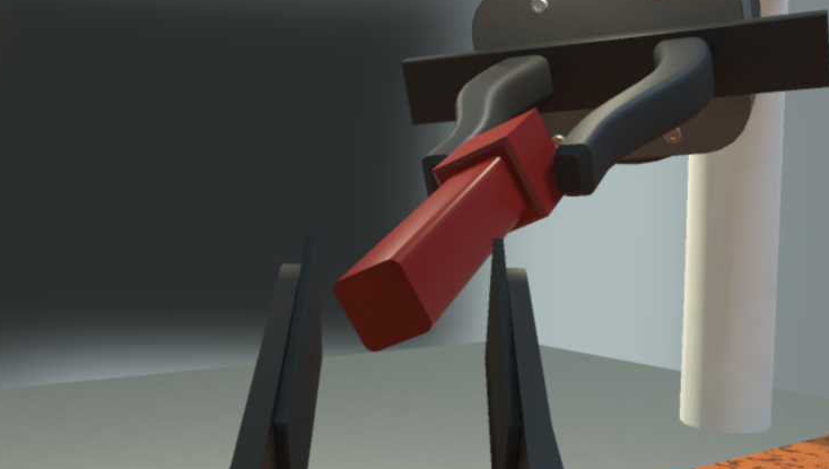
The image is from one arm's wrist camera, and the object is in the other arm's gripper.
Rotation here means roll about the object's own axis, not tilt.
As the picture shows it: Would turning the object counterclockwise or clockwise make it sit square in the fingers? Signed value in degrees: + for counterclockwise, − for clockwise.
-19
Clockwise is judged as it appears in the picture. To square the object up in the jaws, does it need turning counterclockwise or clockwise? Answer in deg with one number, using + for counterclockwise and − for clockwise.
-19
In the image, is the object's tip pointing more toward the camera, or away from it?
toward
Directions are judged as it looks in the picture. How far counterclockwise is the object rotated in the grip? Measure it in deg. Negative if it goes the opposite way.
+19
